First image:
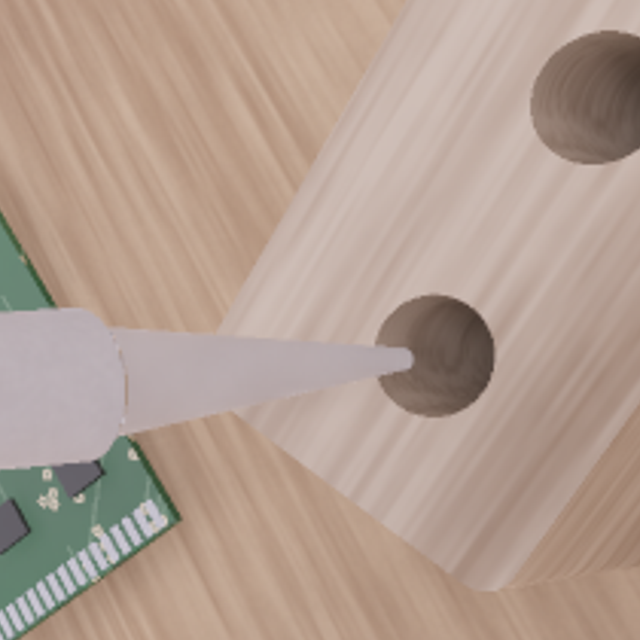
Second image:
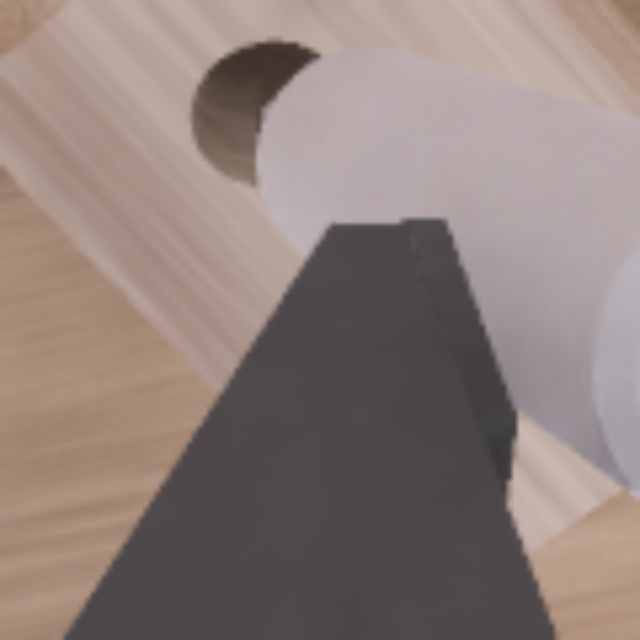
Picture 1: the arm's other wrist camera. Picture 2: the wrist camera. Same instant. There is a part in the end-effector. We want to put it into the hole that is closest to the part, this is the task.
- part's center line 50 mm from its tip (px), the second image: [439, 194]
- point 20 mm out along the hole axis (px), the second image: [308, 252]
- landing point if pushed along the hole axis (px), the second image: [272, 98]
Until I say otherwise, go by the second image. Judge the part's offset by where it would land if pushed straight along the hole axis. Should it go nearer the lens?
No
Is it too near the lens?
Yes
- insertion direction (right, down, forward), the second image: [0.03, -0.40, 0.91]
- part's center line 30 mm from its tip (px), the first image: [99, 383]
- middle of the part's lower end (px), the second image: [277, 114]
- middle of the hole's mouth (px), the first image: [432, 356]
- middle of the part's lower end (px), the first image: [404, 358]
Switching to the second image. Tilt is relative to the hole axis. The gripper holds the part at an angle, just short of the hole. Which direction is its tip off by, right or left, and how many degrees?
Left, 7 degrees
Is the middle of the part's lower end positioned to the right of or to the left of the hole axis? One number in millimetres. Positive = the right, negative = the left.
0
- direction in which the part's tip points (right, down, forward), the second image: [0.00, -0.07, 1.00]
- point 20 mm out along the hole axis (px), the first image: [303, 356]
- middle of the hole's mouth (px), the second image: [270, 114]
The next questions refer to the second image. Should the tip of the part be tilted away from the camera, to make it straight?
No
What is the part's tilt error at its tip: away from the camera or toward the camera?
The tip is off by 19° away from the camera.
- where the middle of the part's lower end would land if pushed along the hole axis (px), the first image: [419, 358]
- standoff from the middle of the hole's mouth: 3 mm
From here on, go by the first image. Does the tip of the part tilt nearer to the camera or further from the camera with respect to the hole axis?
nearer
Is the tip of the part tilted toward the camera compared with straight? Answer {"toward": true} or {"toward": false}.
{"toward": true}
